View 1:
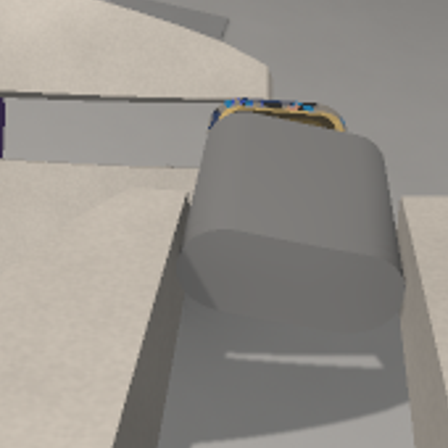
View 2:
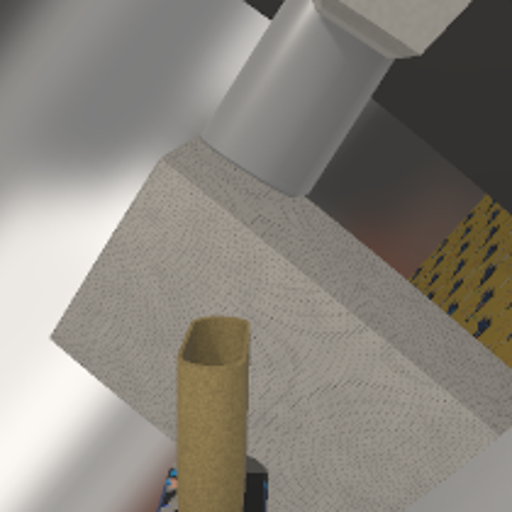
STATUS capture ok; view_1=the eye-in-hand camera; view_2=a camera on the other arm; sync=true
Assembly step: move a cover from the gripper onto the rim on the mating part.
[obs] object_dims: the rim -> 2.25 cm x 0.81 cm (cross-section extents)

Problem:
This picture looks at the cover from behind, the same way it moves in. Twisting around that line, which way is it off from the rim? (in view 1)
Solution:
Clockwise.
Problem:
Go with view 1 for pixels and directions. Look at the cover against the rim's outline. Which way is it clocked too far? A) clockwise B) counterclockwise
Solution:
A
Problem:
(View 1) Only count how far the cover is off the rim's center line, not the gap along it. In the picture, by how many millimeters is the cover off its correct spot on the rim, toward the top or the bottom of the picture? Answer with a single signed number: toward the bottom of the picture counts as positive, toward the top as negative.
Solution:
+4.9 mm
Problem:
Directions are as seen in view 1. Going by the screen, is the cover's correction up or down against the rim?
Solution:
The correction is up on the screen.
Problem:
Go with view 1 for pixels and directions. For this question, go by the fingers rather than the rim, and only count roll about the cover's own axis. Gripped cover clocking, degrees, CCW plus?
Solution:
-12.0°
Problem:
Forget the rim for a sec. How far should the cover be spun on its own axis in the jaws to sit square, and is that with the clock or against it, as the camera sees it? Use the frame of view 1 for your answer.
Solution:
12.0 degrees against the clock
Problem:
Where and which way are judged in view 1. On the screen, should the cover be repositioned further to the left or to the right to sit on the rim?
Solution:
It should be repositioned further to the left.
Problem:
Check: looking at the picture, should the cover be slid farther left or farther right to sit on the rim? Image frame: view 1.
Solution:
Farther left
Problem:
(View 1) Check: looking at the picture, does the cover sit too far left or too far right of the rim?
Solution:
Too far right
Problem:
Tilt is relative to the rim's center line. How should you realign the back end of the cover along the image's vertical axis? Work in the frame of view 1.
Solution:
Tilt it up
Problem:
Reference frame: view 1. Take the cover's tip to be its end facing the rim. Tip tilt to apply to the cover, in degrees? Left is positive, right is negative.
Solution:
+3.0°
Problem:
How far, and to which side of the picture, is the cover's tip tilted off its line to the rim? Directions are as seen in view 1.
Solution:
3.0° to the right
